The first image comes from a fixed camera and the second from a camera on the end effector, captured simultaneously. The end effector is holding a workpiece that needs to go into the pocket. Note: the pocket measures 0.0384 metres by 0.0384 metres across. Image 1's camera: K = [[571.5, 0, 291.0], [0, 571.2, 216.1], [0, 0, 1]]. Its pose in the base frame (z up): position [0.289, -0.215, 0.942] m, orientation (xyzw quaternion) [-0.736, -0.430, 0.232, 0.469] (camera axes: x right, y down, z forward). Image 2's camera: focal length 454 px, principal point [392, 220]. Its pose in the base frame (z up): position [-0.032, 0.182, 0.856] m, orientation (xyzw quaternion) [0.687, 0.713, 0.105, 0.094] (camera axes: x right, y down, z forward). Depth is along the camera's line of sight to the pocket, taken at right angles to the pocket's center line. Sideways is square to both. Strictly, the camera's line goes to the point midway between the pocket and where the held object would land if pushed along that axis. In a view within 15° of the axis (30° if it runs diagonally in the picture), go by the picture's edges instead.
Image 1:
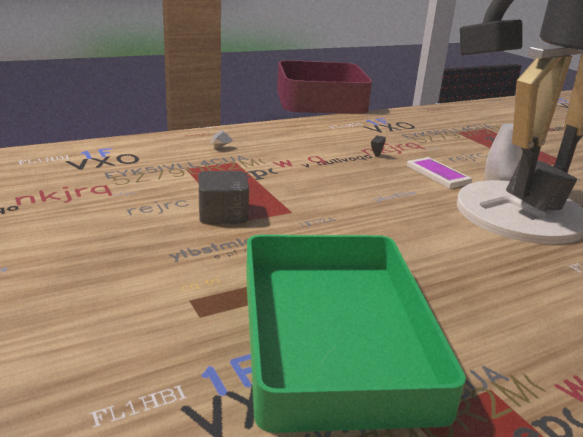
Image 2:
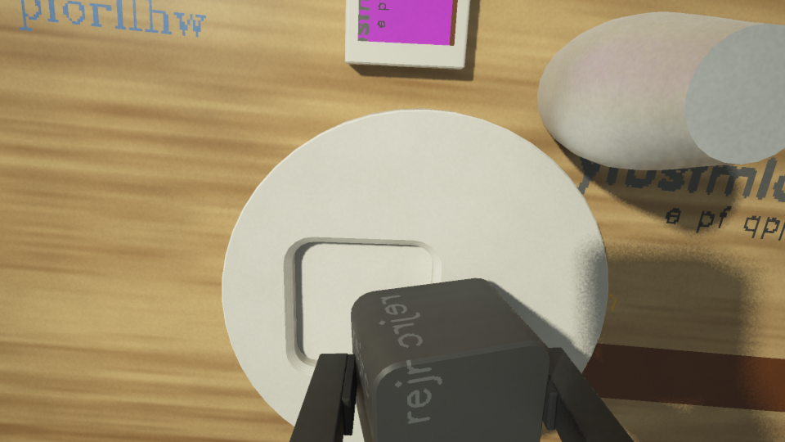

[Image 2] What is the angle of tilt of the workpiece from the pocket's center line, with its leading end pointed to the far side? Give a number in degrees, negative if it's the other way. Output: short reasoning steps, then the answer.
Leading end at [423, 346]
20 mm back along its center line: [449, 399]
If it were straight, that would be at [430, 395]
The difference has a component of 6.3 px to the far side
At about 3.83 px/mm, that's 6.3 / 3.83 = 1.6 mm
Its rear end leans asin(1.6 / 20) = 5° that way, so its leading end points to the near side
So: -5
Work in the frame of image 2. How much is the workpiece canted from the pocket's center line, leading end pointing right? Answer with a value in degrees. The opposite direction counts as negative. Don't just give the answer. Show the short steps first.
Leading end at [423, 346]
20 mm back along its center line: [449, 399]
If it were straight, that would be at [430, 395]
The difference has a component of 19.6 px right
At about 4.48 px/mm, that's 19.6 / 4.48 = 4.4 mm
Its rear end leans asin(4.4 / 20) = 13° that way, so its leading end points left
So: -13
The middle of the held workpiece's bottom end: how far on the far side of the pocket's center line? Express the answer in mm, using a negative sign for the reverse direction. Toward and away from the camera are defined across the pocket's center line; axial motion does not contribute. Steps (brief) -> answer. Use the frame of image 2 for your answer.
Image 2: leading end at [423, 346], pocket at [361, 311]
Image 1: leading end at [533, 200], pocket at [512, 209]
Let g be the gap along the axis, d the offset away from image 2's camera, and s the offset to the right in image 2
s ≈ 16.5 mm
In image 2 it looks 7.2 mm out along the axis: 0.46 g + 0.88 d - 0.12 s = 7.2
In image 1 it looks 11.3 mm out along the axis: 0.92 g - 0.2 d + 0.34 s = 11.3
Solving: g = 7.6 mm, d = 6.5 mm
So: 6.5
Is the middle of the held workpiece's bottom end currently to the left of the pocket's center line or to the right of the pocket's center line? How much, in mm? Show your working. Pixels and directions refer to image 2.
Leading end at [423, 346], pocket at [361, 311]
Gap along the axis ≈ 7.6 mm
Pushed straight in, it lands at [421, 331]
Its miss has a component of 59.1 px right
Scale that way ≈ 3.59 px/mm
Offset = 59.1 / 3.59 = 16.5 mm
So: Right, 16.5 mm
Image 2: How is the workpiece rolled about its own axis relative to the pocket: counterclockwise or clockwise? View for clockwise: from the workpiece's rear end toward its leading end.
Counterclockwise
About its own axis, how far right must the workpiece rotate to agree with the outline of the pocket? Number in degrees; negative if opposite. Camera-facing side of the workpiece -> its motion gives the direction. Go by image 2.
4
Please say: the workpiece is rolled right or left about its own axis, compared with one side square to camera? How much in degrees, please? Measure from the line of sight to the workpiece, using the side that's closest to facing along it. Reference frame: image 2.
Right, 22°
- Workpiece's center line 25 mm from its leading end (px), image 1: [546, 172]
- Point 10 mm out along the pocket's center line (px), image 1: [515, 198]
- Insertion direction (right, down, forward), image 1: [-0.06, 0.89, 0.45]
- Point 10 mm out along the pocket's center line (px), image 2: [359, 330]
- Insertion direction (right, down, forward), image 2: [-0.01, -0.28, 0.96]
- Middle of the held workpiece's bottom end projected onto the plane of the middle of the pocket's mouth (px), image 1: [531, 208]
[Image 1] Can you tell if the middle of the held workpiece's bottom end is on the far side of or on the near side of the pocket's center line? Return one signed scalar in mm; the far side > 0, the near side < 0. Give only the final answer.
11.1
